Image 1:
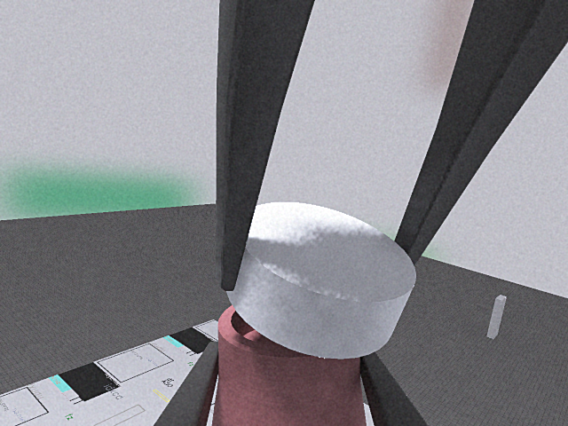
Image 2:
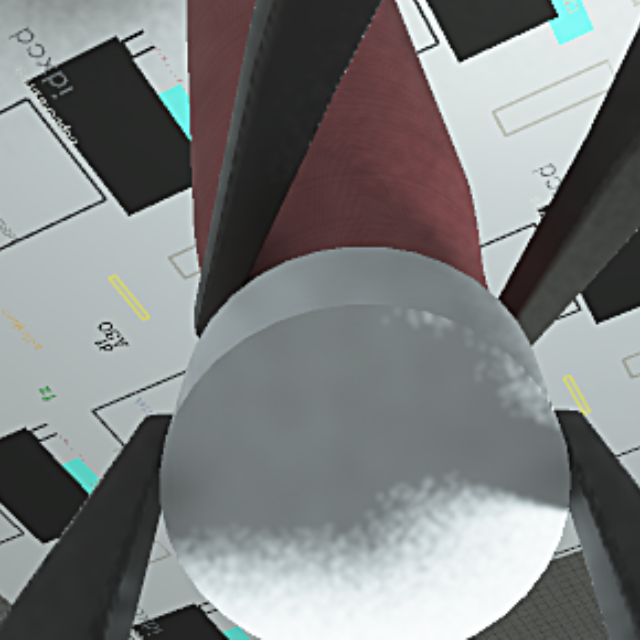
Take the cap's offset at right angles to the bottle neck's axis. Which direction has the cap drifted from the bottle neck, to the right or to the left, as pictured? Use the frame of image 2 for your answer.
It has drifted to the left.

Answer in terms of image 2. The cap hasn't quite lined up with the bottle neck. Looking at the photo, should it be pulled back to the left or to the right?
It should be pulled back to the right.

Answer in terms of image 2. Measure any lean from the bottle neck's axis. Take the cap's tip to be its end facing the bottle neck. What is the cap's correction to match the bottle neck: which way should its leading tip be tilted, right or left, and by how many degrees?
Left, 5.0 degrees

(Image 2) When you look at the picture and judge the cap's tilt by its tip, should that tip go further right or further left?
The tip should go further left.

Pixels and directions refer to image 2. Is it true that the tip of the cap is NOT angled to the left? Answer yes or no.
yes

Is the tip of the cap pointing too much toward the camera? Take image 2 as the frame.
No

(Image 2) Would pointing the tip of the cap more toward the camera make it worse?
No

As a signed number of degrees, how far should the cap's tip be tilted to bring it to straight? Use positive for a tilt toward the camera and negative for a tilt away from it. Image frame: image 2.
+18.8°

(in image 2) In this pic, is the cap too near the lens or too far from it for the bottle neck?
Too near
